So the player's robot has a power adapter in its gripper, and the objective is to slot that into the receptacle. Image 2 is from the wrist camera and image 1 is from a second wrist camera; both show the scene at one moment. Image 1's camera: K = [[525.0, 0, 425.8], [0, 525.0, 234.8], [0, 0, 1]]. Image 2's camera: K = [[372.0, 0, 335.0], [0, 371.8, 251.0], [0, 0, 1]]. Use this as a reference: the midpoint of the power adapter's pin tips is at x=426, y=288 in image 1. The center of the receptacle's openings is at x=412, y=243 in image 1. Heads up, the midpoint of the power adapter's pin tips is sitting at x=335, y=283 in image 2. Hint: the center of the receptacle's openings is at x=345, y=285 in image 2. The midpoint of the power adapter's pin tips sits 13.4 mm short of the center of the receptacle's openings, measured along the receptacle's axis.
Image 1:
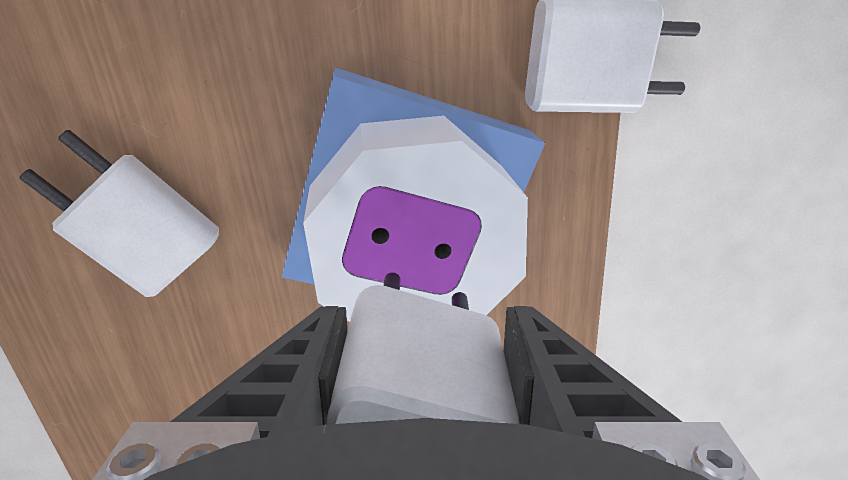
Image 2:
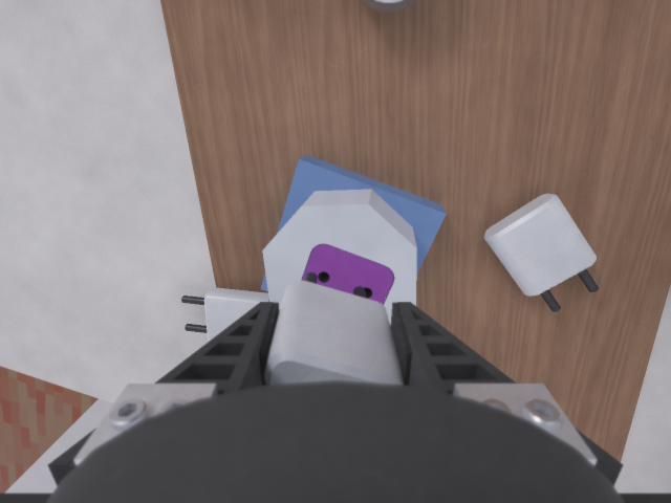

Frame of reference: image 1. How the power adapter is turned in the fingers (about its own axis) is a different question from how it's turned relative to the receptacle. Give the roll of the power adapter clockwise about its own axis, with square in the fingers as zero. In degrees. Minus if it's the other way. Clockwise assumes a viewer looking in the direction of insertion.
+18

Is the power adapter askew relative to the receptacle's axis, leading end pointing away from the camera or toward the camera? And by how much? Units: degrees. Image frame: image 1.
4° away

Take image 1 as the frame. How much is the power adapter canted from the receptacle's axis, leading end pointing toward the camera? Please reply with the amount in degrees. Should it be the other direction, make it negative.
-4

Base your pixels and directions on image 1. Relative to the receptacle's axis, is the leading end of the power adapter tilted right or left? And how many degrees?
7° right

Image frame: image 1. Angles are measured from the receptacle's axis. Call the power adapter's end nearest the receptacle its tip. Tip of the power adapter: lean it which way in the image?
Left

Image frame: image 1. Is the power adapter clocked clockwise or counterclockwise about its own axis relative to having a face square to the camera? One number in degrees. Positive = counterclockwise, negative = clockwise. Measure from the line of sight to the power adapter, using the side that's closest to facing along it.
-18

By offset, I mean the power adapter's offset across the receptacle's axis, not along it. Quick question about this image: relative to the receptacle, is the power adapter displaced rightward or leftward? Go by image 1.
It's displaced rightward.

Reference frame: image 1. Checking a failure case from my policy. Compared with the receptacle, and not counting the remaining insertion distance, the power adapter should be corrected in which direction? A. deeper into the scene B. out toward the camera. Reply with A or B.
B

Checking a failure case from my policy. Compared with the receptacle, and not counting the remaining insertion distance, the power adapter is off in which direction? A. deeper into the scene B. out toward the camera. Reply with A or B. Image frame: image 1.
A
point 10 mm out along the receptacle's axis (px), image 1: x=416, y=260
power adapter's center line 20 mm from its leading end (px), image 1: x=426, y=330
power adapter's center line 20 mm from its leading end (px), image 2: x=335, y=312
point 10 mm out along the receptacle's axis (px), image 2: x=342, y=296
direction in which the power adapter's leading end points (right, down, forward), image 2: [0.00, -0.40, 0.92]
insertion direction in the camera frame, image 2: [0.13, -0.36, 0.92]
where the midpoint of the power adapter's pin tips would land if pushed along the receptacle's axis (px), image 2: x=339, y=269
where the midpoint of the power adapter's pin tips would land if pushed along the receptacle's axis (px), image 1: x=420, y=264

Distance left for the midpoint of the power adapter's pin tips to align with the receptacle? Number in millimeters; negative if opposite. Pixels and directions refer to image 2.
-3.9

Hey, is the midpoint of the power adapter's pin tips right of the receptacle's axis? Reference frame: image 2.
no
